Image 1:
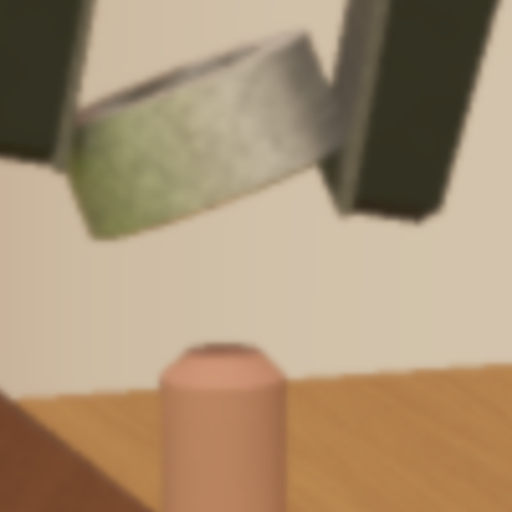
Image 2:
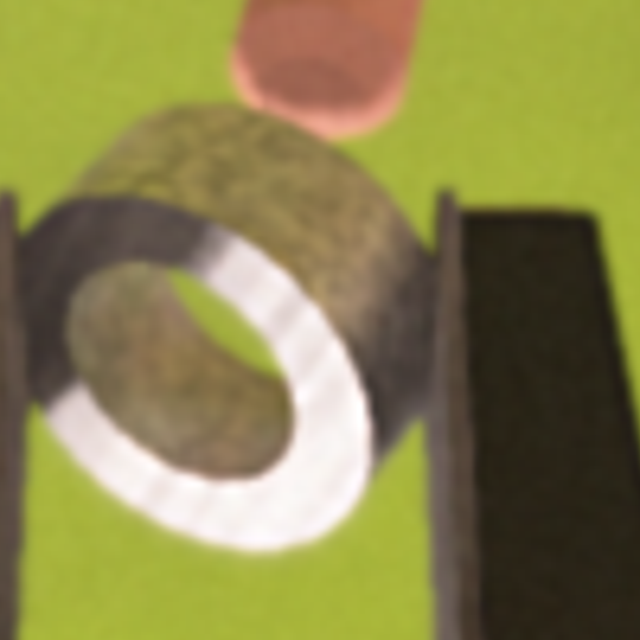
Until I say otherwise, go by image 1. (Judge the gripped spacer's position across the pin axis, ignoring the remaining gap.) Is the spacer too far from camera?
No

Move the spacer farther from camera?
Yes

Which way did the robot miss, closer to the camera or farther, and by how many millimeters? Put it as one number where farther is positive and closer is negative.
-0.6 mm

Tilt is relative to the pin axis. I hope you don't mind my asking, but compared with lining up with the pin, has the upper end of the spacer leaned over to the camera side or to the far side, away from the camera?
Far side

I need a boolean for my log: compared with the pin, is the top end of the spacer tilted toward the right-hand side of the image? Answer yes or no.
no

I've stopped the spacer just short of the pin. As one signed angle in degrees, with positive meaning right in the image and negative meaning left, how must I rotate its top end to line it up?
21°
